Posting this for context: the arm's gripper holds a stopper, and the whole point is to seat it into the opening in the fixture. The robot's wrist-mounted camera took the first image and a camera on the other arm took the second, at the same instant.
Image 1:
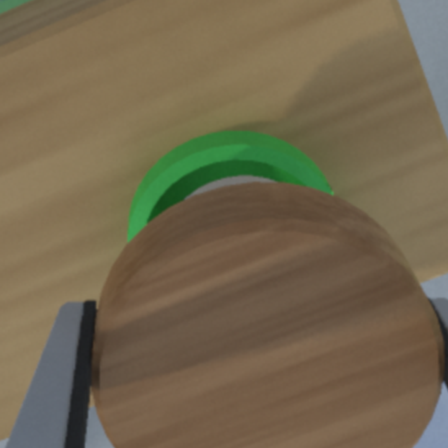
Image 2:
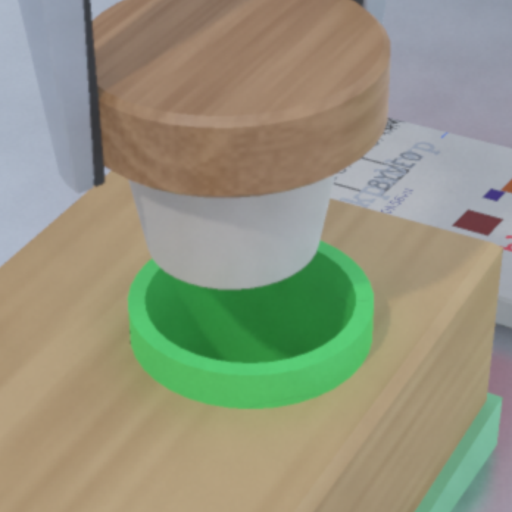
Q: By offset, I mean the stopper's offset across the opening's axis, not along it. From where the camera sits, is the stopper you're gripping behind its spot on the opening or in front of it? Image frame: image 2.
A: Behind
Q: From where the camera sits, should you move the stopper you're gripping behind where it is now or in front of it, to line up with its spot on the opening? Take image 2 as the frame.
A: In front
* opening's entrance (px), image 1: [236, 245]
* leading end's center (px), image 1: [242, 249]
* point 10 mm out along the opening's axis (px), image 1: [242, 279]
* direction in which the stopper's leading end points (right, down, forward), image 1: [-0.01, -0.31, 0.95]
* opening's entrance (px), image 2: [249, 296]
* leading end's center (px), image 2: [232, 238]
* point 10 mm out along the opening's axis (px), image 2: [248, 238]
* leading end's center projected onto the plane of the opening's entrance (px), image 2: [233, 283]
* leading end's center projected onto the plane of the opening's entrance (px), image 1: [237, 224]
